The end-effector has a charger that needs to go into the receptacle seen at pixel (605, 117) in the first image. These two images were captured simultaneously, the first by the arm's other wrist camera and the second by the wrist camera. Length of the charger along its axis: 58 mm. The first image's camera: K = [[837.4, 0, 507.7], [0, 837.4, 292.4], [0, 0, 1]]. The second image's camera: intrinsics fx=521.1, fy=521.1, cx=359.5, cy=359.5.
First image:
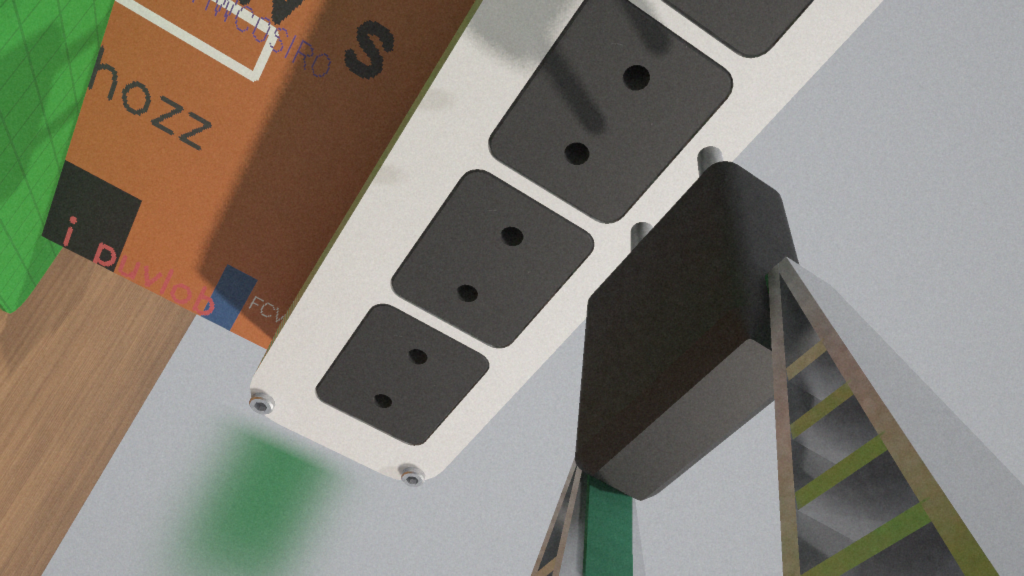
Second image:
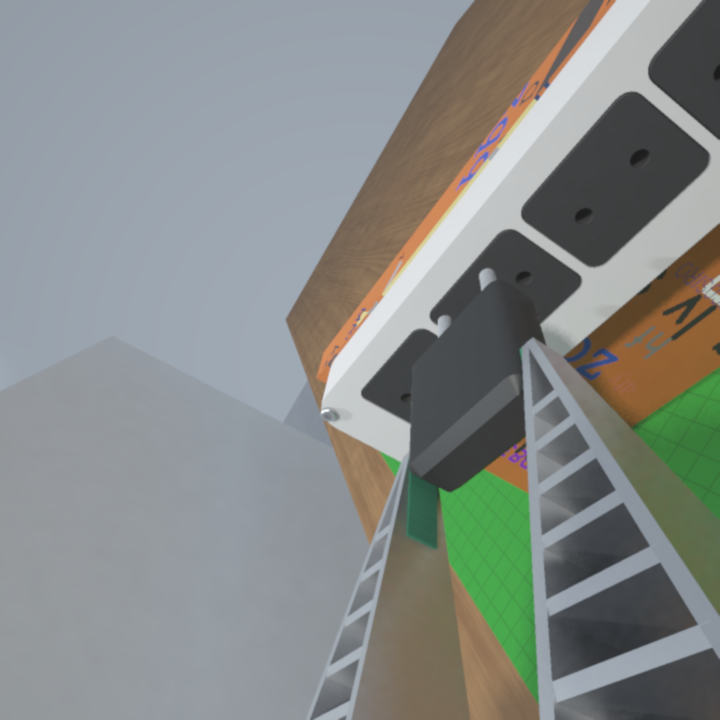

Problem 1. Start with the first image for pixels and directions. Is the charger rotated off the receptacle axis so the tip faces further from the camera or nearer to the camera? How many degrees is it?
further, 1°

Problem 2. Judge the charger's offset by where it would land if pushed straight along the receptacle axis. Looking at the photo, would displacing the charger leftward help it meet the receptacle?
Yes

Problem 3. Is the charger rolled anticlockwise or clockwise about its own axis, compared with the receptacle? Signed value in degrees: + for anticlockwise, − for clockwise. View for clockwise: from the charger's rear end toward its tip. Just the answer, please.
0

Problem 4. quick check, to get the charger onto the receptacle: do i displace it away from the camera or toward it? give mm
toward the camera, 9.3 mm

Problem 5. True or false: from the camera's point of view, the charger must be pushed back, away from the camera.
False
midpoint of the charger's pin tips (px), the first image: (674, 194)
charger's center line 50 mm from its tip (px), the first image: (687, 383)
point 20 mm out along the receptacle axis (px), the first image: (602, 169)
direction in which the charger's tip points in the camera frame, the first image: [0.12, -0.60, 0.79]
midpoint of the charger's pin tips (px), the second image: (465, 298)
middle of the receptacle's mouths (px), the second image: (502, 300)
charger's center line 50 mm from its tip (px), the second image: (478, 420)
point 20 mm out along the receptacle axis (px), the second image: (510, 336)
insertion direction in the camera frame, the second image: [0.11, -0.61, 0.79]
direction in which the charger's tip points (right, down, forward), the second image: [0.10, -0.62, 0.78]
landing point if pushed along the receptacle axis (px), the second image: (463, 275)
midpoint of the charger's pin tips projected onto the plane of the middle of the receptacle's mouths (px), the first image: (671, 158)
